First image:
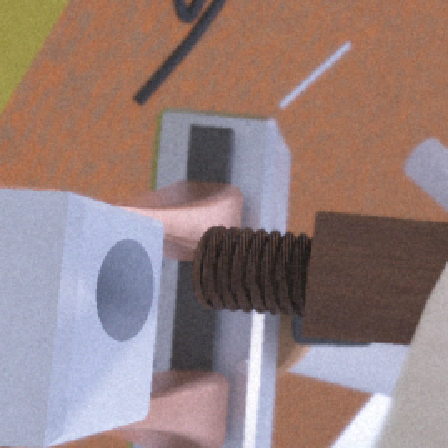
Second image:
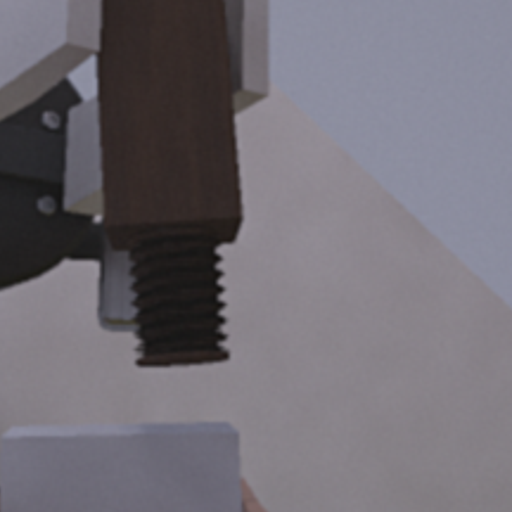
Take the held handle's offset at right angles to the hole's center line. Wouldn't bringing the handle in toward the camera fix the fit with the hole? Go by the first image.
Yes
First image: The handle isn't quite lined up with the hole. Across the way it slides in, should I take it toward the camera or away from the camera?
toward
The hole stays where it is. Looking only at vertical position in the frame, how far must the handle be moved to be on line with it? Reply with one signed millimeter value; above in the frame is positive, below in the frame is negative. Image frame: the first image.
-5 mm
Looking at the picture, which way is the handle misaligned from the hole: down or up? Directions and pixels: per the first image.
Up
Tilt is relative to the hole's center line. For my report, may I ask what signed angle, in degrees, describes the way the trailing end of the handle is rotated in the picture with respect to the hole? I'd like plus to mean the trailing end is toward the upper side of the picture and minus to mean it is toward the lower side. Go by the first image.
-2.7°
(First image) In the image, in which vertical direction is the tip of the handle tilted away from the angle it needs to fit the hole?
Up
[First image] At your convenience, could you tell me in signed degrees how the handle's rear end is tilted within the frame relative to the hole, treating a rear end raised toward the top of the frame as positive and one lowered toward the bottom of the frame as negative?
-2.7°
